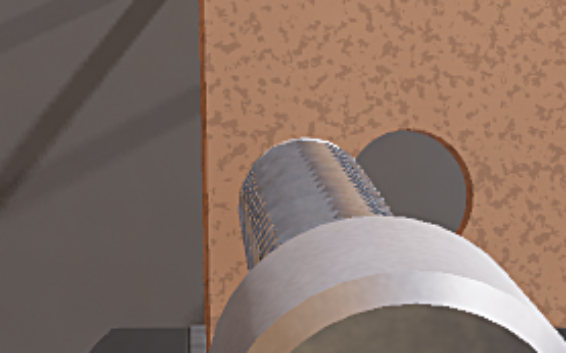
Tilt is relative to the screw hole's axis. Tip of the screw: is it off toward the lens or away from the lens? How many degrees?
Away from the lens, 10°
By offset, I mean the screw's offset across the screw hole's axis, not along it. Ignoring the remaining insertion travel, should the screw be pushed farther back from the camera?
Yes.
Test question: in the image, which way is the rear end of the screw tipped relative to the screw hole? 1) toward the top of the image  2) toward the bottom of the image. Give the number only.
2
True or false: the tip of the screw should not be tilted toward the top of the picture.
True
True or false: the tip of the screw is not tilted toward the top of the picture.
False
